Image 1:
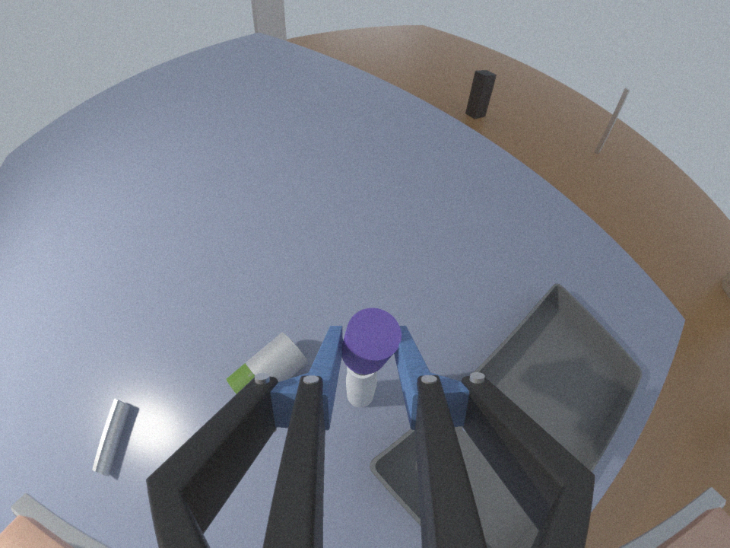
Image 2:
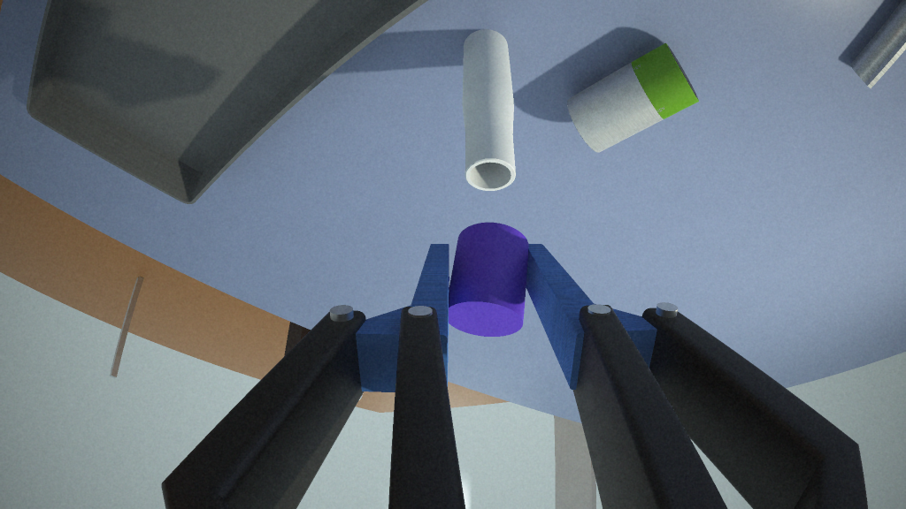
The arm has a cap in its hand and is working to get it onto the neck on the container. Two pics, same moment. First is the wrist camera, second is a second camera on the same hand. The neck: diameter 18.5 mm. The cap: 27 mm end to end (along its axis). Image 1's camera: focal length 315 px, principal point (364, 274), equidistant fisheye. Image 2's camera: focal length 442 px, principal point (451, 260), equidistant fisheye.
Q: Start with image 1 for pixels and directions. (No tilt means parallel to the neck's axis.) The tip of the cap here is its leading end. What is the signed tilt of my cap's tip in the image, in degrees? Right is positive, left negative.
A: -7°
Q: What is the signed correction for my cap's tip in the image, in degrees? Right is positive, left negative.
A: 7°
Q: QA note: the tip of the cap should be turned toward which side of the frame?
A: Right
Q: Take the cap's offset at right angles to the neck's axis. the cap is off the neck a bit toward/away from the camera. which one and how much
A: toward, 4.9 mm
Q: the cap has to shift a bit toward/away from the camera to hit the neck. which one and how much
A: away, 4.9 mm
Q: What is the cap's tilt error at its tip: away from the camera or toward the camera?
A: The tip is off by 4° away from the camera.
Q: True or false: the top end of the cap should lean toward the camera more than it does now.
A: False
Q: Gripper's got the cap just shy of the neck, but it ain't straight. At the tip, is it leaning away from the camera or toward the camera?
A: Away
